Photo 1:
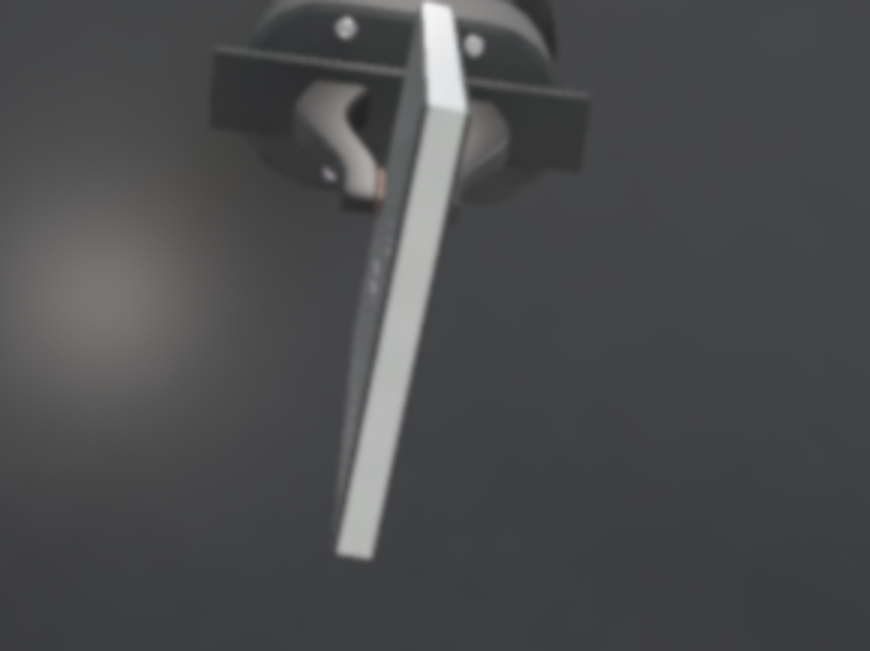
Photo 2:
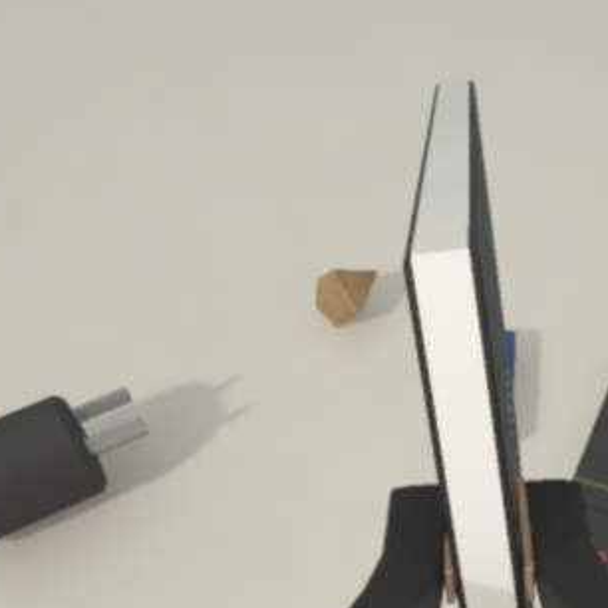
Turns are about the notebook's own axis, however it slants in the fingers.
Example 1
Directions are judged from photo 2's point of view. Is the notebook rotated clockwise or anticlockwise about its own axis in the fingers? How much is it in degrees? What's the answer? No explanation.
5.2° anticlockwise
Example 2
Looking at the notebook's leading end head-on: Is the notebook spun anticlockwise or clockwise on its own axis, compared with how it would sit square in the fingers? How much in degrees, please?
5.2° clockwise
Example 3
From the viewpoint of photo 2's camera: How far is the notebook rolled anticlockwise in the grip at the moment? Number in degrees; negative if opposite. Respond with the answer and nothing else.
5.2
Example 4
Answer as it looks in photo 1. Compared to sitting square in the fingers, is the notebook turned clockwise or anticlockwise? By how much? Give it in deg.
5.2° clockwise
